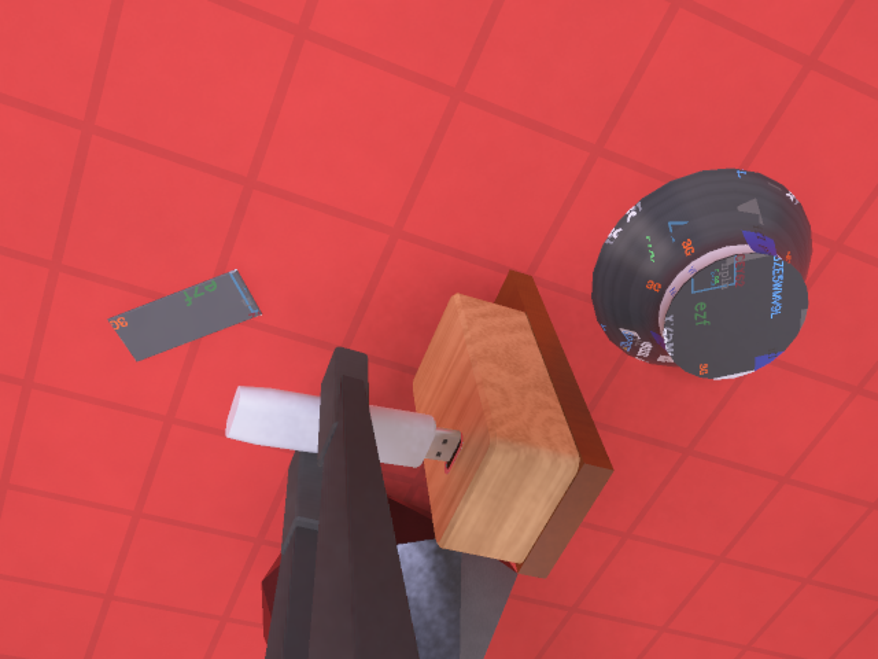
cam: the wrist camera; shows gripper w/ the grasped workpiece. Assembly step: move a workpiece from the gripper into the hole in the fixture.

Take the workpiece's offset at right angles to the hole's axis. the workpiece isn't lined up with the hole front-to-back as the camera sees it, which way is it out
forward, toward the camera

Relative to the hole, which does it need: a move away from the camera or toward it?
away

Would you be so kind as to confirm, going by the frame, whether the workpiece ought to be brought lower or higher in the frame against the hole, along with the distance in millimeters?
Lower, 1.6 mm

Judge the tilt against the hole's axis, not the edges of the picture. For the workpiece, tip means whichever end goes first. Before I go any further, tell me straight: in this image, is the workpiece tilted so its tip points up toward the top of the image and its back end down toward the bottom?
Yes

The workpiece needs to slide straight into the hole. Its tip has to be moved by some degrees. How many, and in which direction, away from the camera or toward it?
5 degrees, toward the camera.

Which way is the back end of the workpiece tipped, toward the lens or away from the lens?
Toward the lens

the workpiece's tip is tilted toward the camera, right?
no
